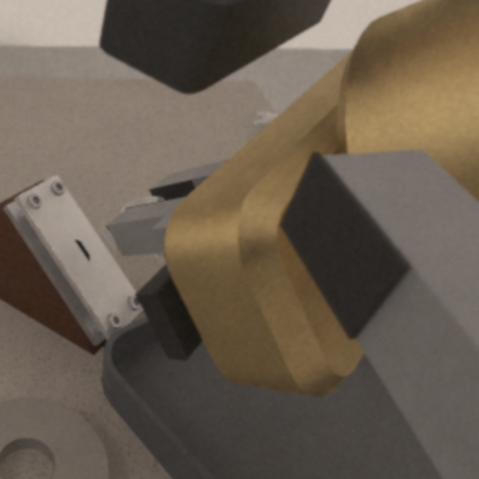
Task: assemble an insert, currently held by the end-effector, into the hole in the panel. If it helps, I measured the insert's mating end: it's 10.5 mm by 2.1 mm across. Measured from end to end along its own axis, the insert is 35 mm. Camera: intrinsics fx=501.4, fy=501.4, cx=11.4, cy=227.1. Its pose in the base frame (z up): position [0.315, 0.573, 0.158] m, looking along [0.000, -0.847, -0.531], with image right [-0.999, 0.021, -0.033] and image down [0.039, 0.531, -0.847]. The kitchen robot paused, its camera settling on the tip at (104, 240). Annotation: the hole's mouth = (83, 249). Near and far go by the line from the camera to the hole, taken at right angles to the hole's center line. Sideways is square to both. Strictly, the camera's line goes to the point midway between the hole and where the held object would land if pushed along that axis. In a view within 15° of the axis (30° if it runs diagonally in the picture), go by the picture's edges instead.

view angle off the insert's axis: 47 degrees
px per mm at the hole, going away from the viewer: 1.7
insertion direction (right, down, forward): [-0.48, 0.38, 0.79]
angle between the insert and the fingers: 17 degrees
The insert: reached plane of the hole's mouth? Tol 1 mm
no
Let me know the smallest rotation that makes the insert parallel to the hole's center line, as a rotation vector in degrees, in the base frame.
[-1, 0, -1]
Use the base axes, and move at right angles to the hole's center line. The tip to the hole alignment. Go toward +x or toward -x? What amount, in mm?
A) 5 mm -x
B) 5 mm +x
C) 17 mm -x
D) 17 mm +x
B
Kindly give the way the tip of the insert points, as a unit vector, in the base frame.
[0.50, -0.46, -0.74]
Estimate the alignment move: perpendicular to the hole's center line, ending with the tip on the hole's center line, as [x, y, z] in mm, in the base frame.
[5.0, 3.3, 1.2]
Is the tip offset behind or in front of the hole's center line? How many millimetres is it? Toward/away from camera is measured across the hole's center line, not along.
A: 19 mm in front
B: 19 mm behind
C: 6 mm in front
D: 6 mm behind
D
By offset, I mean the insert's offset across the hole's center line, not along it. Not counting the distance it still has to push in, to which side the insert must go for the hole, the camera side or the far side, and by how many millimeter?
To the camera side, 6 mm.
